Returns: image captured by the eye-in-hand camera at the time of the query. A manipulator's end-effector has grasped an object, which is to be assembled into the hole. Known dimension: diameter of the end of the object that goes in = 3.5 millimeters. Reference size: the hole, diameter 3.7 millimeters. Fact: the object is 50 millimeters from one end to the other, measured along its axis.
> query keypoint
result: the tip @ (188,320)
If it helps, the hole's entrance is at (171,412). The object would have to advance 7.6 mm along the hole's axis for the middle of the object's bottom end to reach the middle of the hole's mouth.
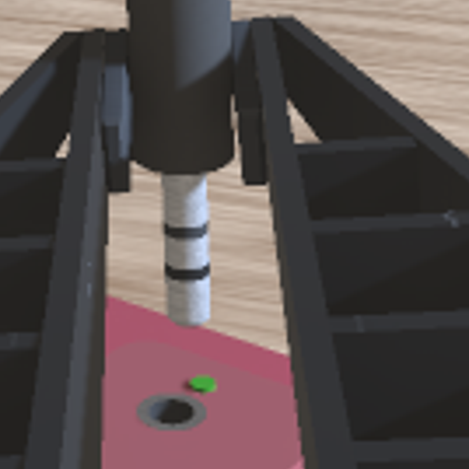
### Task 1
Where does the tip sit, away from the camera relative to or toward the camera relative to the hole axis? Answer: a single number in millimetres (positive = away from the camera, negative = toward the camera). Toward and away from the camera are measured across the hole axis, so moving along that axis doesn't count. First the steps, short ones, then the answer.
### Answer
Tip at (188,320), hole at (171,412)
Gap along the axis ≈ 7.6 mm
Pushed straight in, it lands at (190,404)
Its miss has a component of 7.4 px away from the camera
Scale that way ≈ 6.76 px/mm
Offset = 7.4 / 6.76 = 1.1 mm
=> +1.1

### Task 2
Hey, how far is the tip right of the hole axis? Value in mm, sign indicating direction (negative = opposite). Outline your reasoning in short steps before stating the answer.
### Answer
Tip at (188,320), hole at (171,412)
Gap along the axis ≈ 7.6 mm
Pushed straight in, it lands at (190,404)
Its miss has a component of 19.4 px right
Scale that way ≈ 12.56 px/mm
Offset = 19.4 / 12.56 = 1.5 mm
=> +1.5
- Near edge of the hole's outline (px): (171,424)
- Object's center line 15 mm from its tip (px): (182,143)
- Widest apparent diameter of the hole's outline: 47 px
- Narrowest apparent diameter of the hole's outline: 25 px
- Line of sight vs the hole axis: 58°
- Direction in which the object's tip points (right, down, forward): [0.06, 0.97, 0.23]
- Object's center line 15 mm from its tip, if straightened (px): (184,145)
